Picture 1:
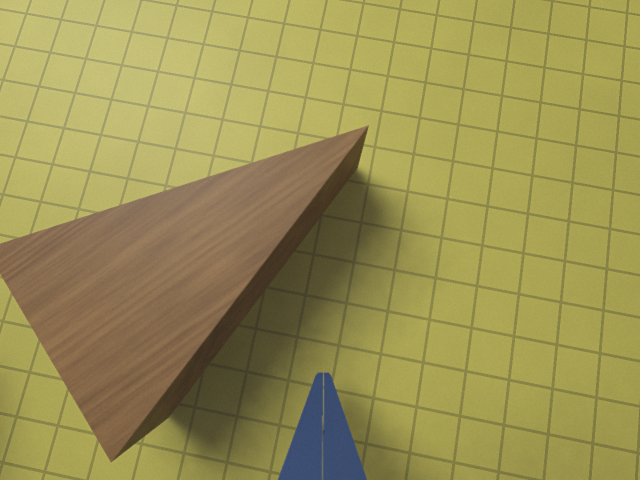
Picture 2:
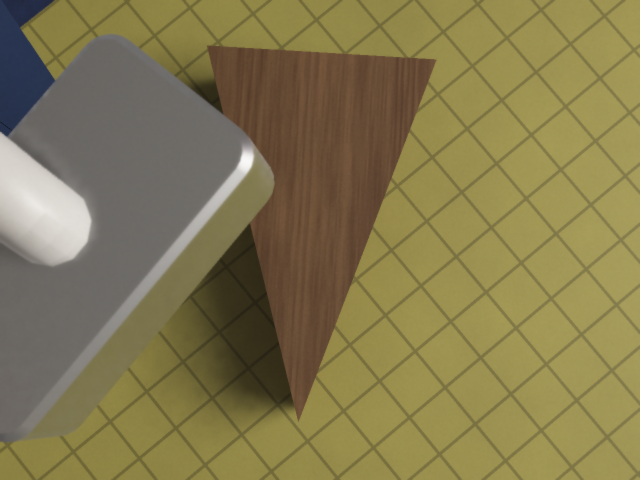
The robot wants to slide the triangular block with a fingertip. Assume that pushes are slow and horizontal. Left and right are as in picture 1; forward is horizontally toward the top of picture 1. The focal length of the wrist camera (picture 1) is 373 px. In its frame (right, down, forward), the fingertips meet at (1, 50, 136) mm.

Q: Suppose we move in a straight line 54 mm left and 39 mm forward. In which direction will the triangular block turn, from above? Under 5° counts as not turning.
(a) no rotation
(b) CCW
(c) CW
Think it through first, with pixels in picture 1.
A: The push goes from (323, 376) to (182, 269).
In picture 1, it goes mostly left.
The center of mass is at (183, 275). Projected to the push's height, it's at (189, 275).
The push's line passes through the center of mass.
Pushing left, through the center of mass, slides it with almost no turn.
Answer: a

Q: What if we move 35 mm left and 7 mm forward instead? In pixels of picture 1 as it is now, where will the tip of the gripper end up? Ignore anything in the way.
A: (226, 355)

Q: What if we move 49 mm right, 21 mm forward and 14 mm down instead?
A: (442, 315)

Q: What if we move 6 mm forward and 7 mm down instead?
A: (323, 357)
